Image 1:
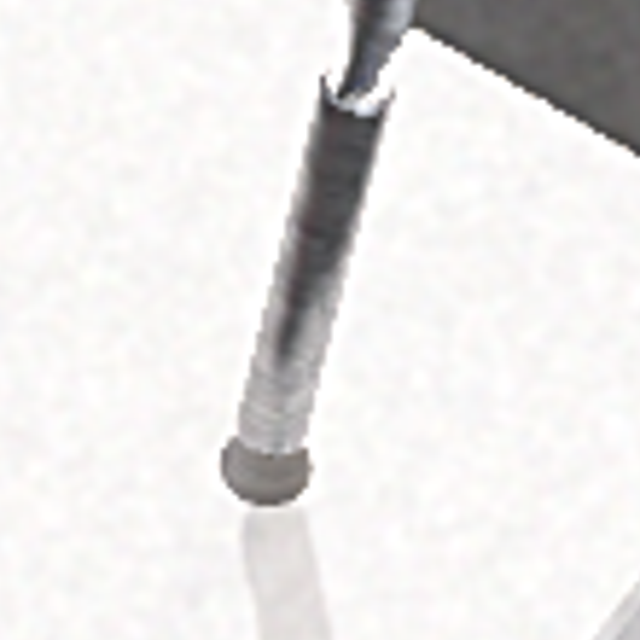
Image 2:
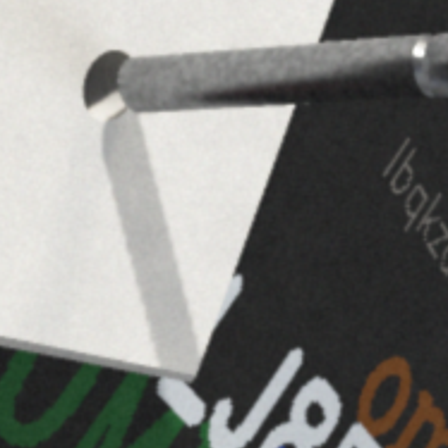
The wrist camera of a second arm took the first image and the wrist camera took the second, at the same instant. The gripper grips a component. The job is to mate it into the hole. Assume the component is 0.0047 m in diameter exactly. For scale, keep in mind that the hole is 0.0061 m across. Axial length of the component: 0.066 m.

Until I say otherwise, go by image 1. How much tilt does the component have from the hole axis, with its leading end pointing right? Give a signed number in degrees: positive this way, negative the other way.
-6

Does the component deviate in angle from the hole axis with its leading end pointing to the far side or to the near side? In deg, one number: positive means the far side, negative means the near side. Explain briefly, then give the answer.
If it were straight, the component would be seen about 32° from end-on
It's seen about 49° from end-on
Its rear end leans 49 - 32 = 17° to the far side, so its leading end points to the near side
Final answer: -17

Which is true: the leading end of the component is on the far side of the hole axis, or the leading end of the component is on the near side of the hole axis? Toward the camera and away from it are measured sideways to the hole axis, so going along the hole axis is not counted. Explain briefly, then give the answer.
Image 1: leading end at [269, 435], hole at [265, 466]
Image 2: leading end at [133, 85], hole at [110, 85]
Let g be the gap along the axis, d the offset away from image 1's camera, and s the offset to the right in image 1
s ≈ 0.0 mm
In image 1 it looks 2.0 mm out along the axis: 0.52 g + 0.85 d = 2.0
In image 2 it looks 1.7 mm out along the axis: 0.73 g - 0.3 d + 0.62 s = 1.7
Solving: g = 2.6 mm, d = 0.7 mm
Final answer: Far side
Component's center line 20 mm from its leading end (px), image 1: [328, 203]
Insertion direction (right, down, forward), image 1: [0.05, 0.58, 0.81]
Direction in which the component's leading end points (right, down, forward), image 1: [-0.10, 0.77, 0.63]
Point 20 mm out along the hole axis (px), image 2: [294, 148]
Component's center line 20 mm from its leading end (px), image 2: [330, 72]
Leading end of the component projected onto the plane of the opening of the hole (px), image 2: [110, 77]
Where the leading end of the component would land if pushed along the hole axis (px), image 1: [266, 457]

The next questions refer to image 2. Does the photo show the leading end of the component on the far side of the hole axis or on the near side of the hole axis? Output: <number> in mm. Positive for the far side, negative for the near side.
-0.3
